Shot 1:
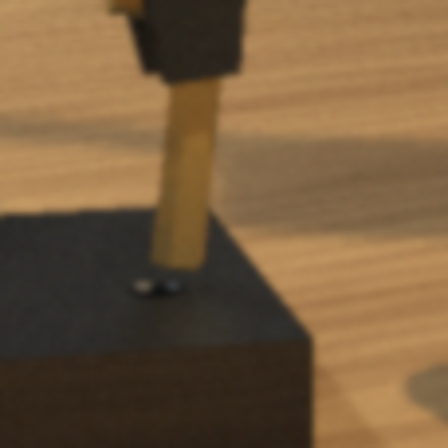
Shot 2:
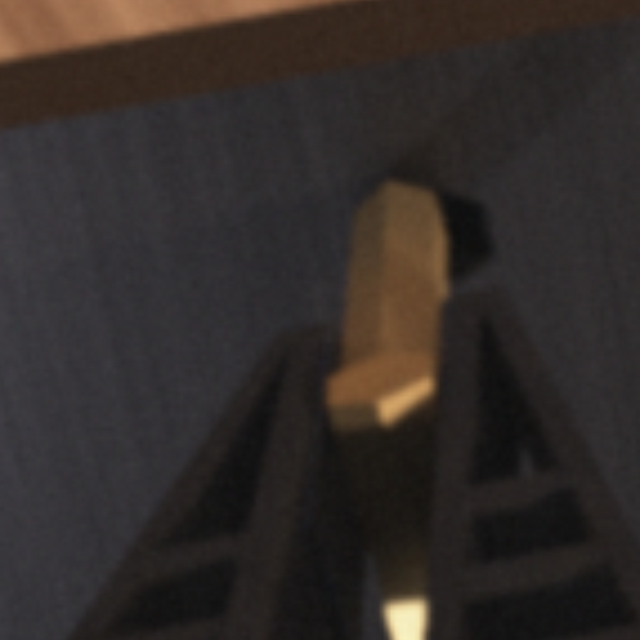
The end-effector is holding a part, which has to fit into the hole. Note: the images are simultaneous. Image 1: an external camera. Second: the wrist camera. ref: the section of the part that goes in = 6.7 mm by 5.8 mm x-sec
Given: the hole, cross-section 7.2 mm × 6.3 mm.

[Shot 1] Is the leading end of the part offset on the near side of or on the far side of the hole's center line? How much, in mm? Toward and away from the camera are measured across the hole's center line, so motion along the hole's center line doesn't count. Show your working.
Shot 1: tip at x=176, y=264, hole at x=156, y=290
Shot 2: tip at x=399, y=222, hole at x=444, y=238
Let g be the gap along the axis, d the offset away from shot 1's camera, and s the offset to the right in shot 1
s ≈ 2.5 mm
In shot 1 it looks 3.1 mm out along the axis: 0.96 g + 0.27 d = 3.1
In shot 2 it looks -3.2 mm across the axis (right is positive): -1.0 d + 0.01 s = -3.2
Solving: g = 2.3 mm, d = 3.2 mm
Answer: Far side, 3.2 mm
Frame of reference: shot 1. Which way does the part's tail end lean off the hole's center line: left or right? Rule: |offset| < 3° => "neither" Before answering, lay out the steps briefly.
Tip at x=176, y=264
20 mm back along its center line: x=193, y=110
If it were straight, that would be at x=176, y=109
The difference has a component of 16.6 px right
At about 7.99 px/mm, that's 16.6 / 7.99 = 2.1 mm
Its tail end leans asin(2.1 / 20) = 6° that way, so its tip points left
Answer: Right
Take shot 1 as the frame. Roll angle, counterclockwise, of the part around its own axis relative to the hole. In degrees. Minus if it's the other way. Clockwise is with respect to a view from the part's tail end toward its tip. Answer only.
+4
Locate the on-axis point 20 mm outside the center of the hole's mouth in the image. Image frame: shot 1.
x=156, y=133
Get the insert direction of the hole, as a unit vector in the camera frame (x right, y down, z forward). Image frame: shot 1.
[-0.01, 0.99, 0.12]
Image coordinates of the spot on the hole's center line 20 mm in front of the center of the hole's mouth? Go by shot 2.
x=447, y=375
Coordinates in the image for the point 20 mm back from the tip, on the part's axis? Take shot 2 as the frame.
x=397, y=330
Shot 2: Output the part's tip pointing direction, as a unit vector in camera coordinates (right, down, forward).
[-0.07, -0.19, 0.98]
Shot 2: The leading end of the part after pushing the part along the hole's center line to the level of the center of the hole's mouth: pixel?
x=400, y=208
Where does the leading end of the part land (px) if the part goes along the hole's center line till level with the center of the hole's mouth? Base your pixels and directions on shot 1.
x=176, y=283
